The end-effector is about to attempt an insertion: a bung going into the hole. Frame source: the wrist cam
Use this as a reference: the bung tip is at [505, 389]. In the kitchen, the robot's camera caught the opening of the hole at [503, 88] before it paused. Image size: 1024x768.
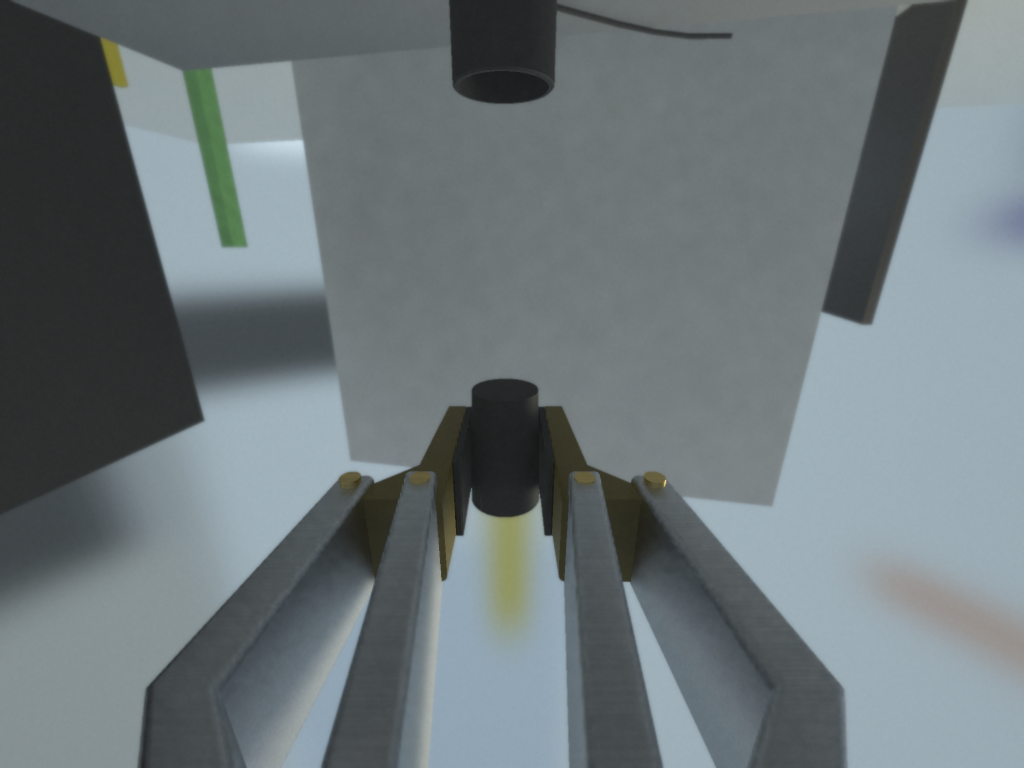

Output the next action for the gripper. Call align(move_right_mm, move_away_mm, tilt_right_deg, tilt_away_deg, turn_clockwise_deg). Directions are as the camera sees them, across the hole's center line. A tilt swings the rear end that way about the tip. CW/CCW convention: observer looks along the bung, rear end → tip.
align(0.0, -0.1, 0, 0, 0)
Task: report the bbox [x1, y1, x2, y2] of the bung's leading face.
[471, 378, 538, 401]
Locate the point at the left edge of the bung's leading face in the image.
[471, 389]
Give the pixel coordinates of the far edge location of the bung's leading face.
[505, 378]
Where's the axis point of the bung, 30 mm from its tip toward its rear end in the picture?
[505, 476]
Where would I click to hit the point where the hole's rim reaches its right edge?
[548, 88]
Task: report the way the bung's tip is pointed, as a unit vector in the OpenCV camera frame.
[0.00, -0.94, -0.33]
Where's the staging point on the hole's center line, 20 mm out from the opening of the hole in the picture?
[504, 182]
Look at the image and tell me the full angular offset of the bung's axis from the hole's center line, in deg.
0.1°
